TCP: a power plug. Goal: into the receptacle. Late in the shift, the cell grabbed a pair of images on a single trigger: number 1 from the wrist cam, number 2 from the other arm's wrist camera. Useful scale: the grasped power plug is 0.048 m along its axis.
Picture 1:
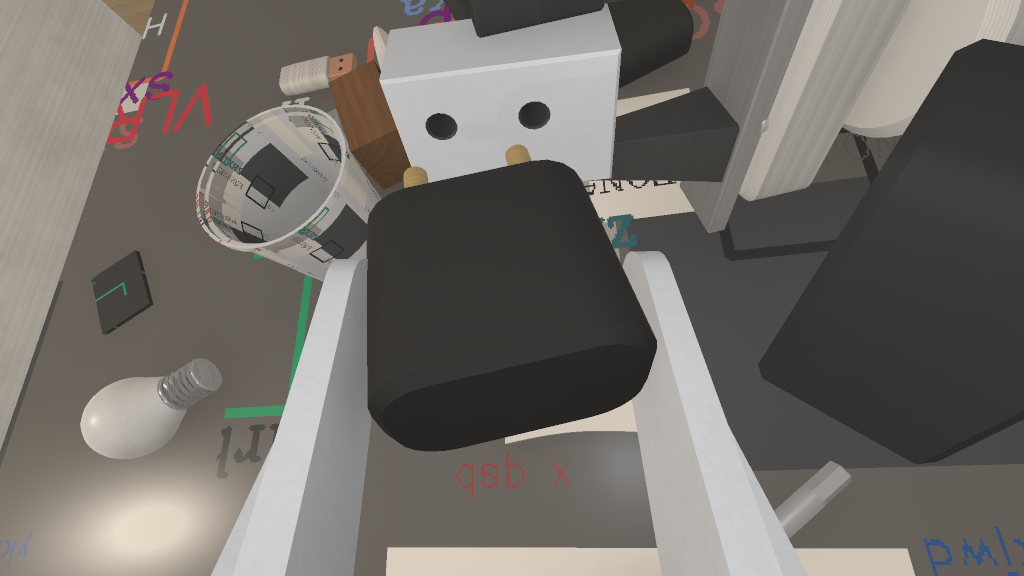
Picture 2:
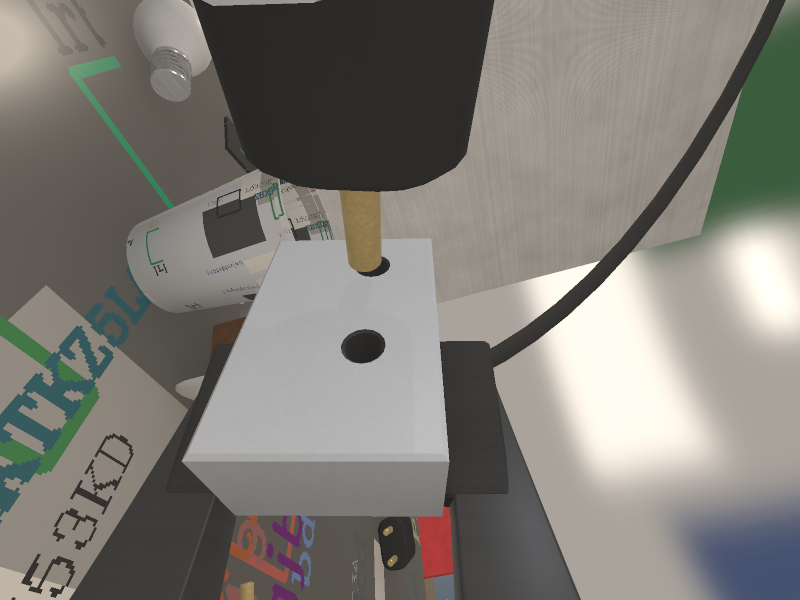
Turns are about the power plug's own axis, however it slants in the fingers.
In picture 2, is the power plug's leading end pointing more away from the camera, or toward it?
away
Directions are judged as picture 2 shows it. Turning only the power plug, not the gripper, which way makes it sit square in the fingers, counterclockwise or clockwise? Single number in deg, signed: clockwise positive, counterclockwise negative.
6
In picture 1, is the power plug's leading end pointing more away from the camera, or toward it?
away
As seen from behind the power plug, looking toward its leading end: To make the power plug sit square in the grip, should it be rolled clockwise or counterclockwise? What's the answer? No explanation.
clockwise
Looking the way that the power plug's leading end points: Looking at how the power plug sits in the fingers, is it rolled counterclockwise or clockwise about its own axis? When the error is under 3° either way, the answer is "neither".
counterclockwise
